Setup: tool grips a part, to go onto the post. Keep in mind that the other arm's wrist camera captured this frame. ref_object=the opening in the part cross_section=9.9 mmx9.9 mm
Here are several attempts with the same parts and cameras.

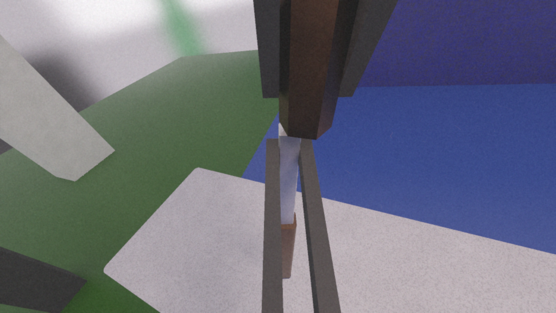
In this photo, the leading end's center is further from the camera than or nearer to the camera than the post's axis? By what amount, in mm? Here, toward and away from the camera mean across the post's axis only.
nearer, 2.7 mm

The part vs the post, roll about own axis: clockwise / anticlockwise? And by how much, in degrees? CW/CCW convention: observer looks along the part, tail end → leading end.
anticlockwise, 17°

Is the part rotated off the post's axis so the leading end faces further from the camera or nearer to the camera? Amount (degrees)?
further, 2°

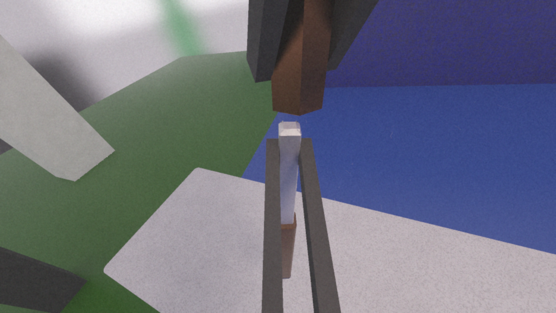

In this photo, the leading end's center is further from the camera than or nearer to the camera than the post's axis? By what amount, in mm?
further, 0.2 mm

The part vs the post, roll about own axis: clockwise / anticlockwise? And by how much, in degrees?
anticlockwise, 2°

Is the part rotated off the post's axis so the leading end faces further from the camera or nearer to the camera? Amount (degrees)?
nearer, 5°

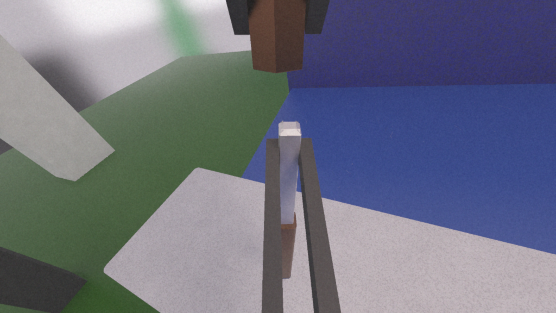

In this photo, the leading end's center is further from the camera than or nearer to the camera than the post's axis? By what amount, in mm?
further, 10.1 mm

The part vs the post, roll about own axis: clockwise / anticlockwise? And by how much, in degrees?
clockwise, 7°

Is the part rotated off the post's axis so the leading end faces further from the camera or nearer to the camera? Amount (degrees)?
nearer, 5°

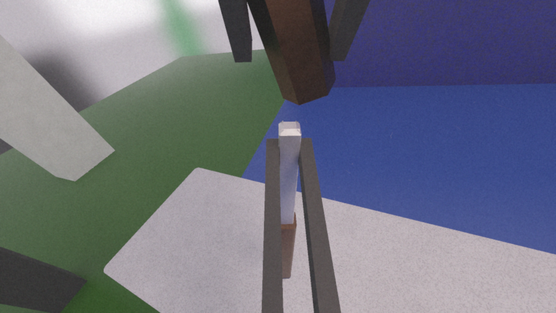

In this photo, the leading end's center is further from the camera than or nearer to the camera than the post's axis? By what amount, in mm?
further, 4.3 mm

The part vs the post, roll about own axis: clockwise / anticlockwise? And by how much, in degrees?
clockwise, 28°

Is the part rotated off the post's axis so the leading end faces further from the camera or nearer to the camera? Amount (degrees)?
further, 4°

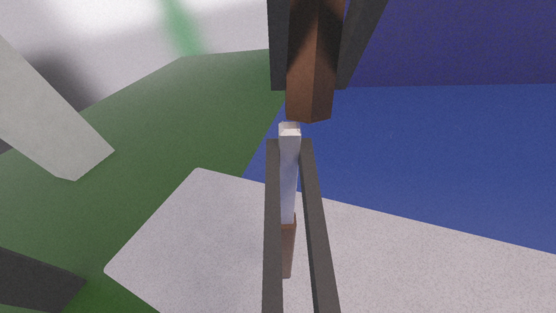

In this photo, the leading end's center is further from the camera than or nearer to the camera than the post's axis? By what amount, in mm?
further, 5.4 mm

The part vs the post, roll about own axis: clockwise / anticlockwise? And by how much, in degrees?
0°

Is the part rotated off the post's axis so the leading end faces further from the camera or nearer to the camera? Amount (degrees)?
nearer, 11°

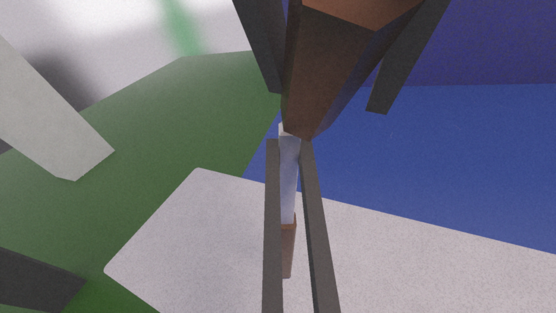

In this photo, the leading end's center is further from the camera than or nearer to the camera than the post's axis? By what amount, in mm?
nearer, 2.3 mm

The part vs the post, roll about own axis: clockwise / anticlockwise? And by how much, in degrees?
anticlockwise, 6°

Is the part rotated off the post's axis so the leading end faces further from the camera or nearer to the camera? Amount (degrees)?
further, 34°

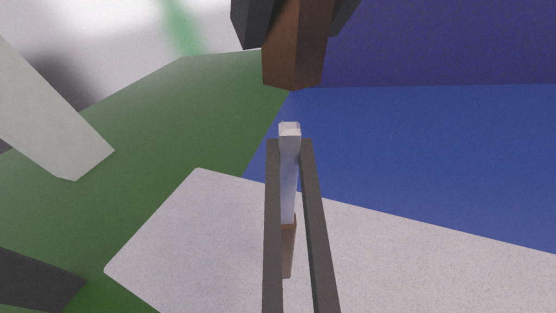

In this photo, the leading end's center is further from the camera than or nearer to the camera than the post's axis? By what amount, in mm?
nearer, 3.6 mm

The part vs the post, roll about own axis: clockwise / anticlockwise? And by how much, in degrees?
anticlockwise, 1°

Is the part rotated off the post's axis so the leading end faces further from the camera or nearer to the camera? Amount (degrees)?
further, 1°

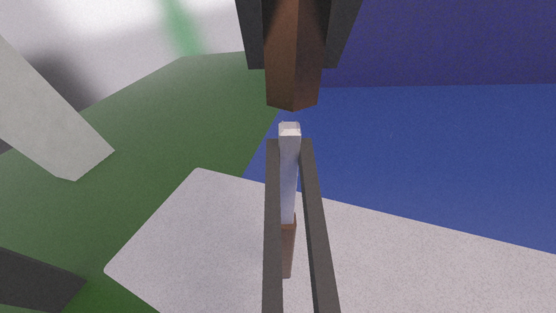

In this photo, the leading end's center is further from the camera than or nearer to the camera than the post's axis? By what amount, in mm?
0.0 mm

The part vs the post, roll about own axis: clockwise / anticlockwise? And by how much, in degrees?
0°

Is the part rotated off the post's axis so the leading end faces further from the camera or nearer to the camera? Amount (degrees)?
0°
